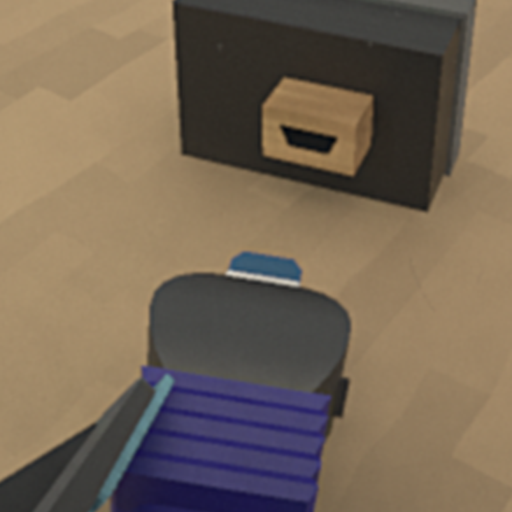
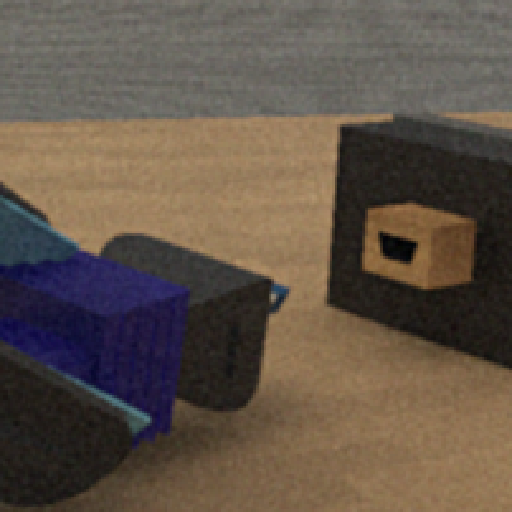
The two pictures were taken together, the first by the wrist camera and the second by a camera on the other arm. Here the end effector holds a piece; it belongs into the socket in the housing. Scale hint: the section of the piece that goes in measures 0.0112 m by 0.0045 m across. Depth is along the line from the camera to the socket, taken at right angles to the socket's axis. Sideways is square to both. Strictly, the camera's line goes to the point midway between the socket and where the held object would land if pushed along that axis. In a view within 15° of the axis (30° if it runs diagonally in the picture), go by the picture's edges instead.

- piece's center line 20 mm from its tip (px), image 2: (181, 319)
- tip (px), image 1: (268, 262)
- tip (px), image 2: (269, 291)
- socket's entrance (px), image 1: (308, 140)
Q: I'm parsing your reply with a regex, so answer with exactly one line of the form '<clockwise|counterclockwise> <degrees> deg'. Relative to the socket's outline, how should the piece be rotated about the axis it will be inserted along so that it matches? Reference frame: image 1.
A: counterclockwise 6 deg
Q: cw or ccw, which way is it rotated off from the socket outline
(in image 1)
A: cw
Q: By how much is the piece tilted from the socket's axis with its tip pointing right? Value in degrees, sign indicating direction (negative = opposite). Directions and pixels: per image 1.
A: -13
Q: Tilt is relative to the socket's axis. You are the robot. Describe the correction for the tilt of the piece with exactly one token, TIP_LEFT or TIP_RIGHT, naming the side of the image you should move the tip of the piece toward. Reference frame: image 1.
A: TIP_RIGHT
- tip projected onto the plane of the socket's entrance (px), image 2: (412, 266)
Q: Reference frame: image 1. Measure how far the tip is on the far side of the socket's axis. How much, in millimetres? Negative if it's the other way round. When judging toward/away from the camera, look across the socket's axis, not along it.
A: +0.2
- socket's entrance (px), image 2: (396, 248)
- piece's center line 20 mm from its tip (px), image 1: (246, 361)
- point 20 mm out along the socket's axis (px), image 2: (306, 262)
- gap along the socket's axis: 30.6 mm
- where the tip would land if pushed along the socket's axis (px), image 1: (331, 156)
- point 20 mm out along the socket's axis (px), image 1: (266, 204)
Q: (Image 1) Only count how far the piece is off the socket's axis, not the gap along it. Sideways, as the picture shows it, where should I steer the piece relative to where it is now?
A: Further left
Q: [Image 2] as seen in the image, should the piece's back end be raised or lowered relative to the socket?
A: it should be raised.
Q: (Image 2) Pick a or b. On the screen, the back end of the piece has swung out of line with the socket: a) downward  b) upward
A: a
